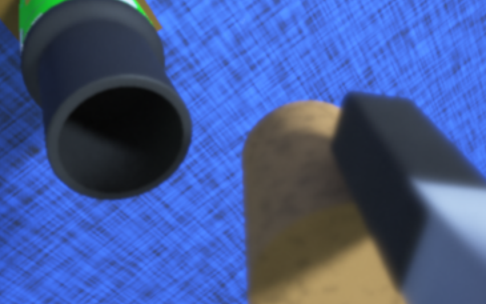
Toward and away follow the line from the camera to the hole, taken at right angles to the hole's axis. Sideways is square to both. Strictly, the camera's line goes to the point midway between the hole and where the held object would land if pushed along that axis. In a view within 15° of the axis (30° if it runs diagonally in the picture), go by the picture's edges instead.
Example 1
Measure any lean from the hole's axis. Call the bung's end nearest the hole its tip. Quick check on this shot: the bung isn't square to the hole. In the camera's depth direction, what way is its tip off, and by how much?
Away from the camera, 12°
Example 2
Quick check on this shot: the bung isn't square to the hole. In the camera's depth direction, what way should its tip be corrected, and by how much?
Toward the camera, 12°
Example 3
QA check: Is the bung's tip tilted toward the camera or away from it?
The tip is tilted 12° away from the camera.
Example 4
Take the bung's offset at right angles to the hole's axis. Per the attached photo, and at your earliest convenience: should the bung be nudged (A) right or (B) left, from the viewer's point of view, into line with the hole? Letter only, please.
B
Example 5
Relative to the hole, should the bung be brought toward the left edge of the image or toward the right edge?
It should be brought toward the left edge.
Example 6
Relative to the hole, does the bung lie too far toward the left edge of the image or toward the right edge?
It lies too far toward the right edge.
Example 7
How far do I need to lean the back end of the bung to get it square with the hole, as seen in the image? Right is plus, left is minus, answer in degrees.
15°
